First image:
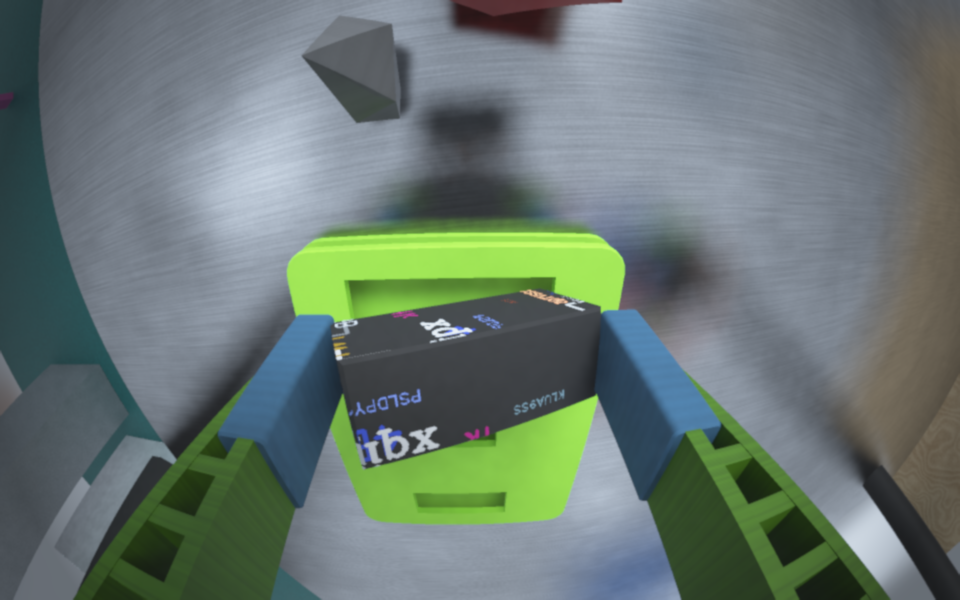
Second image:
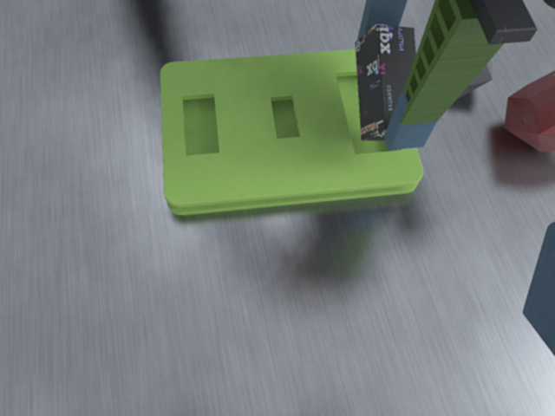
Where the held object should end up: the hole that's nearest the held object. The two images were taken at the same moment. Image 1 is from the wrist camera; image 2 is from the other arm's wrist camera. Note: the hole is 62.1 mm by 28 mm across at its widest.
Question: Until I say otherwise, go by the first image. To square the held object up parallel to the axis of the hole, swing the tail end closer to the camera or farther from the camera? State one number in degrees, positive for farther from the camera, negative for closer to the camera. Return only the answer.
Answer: 17
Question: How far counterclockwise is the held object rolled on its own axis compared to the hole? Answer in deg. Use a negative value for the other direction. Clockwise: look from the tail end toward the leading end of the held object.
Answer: 0
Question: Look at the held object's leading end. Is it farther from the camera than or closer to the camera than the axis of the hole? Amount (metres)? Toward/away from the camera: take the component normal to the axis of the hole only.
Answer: Closer, 0.0014 m
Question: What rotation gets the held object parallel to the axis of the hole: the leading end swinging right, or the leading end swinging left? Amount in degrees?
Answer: Right, 22°
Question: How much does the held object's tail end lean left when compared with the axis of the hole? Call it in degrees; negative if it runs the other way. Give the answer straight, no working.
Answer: -22
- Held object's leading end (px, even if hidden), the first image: [447, 346]
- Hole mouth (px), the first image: [450, 320]
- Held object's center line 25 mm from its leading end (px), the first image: [491, 383]
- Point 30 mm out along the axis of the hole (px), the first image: [445, 385]
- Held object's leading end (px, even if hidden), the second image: [375, 92]
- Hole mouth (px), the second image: [367, 110]
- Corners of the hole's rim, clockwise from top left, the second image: [335, 73], [378, 69], [401, 150], [355, 154]
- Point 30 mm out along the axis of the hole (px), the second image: [378, 76]
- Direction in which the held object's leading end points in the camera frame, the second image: [-0.31, 0.07, 0.95]
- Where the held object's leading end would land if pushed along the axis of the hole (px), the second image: [369, 109]
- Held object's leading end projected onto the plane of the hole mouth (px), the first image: [449, 316]
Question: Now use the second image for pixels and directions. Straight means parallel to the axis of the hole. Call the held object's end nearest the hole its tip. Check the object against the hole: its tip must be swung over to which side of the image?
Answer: Right
